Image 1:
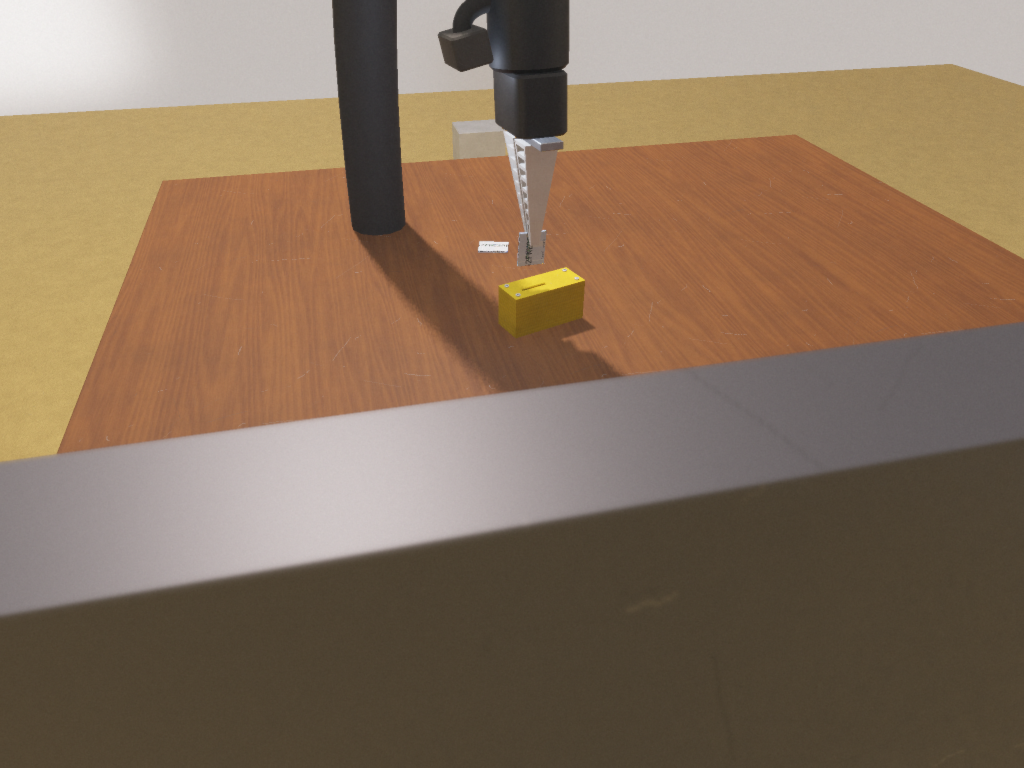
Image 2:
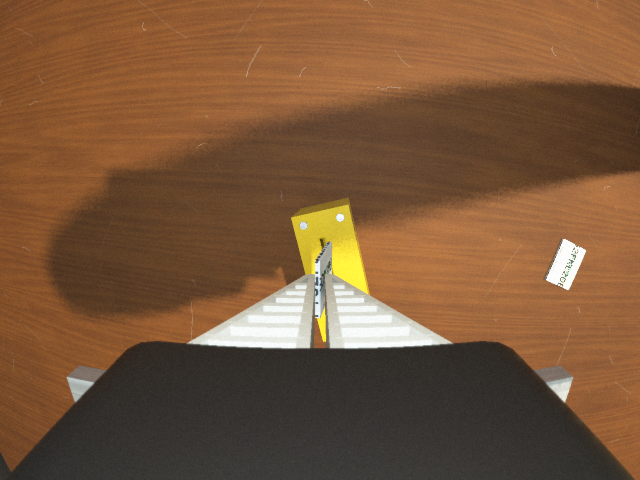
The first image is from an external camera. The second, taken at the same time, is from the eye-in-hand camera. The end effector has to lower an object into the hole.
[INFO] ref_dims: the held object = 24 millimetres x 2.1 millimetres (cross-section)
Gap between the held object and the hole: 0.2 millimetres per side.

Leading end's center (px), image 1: [530, 264]
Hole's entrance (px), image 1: [534, 286]
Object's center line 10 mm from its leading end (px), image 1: [531, 254]
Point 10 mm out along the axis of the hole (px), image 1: [534, 276]
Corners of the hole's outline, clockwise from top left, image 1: [521, 289], [544, 282], [546, 283], [523, 290]
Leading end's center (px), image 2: [329, 266]
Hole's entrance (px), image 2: [327, 260]
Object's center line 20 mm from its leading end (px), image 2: [322, 280]
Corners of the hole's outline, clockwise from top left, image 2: [319, 239], [324, 238], [334, 281], [330, 282]
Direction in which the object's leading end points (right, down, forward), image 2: [0.17, -0.22, 0.96]
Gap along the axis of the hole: 21 mm
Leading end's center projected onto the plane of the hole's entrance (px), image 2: [331, 255]
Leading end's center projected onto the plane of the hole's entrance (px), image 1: [529, 285]
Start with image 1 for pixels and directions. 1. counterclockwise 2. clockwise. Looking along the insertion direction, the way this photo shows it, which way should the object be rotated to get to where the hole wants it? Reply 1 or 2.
1
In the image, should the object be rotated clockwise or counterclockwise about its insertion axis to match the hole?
counterclockwise
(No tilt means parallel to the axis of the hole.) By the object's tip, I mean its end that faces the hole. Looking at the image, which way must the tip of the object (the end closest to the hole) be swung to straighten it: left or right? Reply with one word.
right
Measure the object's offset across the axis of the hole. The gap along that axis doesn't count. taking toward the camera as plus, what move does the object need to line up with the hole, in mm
+1 mm
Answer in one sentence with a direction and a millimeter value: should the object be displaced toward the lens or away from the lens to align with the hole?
It should be displaced 1 mm toward the lens.
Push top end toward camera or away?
away
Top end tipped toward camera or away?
toward
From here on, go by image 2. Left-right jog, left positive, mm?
2 mm
